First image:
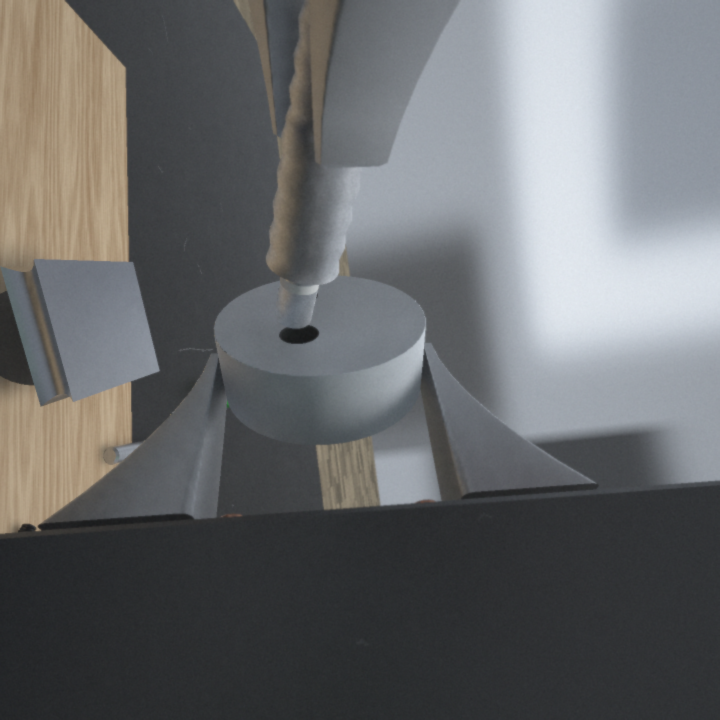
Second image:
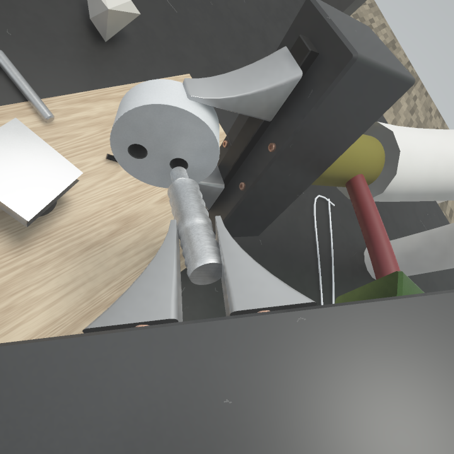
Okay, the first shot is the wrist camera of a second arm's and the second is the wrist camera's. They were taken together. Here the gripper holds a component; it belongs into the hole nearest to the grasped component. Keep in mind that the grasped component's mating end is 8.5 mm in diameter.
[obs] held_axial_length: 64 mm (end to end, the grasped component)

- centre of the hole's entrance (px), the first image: (299, 333)
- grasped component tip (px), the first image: (293, 317)
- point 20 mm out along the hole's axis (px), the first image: (292, 253)
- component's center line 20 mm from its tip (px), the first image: (307, 242)
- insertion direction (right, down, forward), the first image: [0.00, 0.84, 0.55]
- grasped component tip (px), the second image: (178, 173)
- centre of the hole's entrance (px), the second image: (178, 165)
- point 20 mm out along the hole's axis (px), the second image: (176, 194)
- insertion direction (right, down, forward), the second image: [-0.02, -0.82, 0.57]
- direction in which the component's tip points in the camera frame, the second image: [-0.28, -0.71, 0.65]
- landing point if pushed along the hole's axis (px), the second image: (179, 166)
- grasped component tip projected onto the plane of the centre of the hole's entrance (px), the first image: (294, 334)
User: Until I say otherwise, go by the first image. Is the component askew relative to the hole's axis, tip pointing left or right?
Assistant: left
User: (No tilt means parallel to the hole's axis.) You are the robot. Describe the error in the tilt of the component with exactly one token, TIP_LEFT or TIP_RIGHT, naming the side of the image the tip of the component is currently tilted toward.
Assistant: TIP_LEFT
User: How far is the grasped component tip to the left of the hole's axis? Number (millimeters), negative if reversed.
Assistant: +1
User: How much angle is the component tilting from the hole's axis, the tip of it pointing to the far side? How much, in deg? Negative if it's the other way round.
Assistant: +11
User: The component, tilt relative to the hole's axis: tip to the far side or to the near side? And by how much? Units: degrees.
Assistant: 11 degrees to the far side
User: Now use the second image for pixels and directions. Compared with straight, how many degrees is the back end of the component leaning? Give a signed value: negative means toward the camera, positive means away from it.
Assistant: -10°
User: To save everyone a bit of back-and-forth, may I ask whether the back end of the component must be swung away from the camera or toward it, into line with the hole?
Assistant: Away
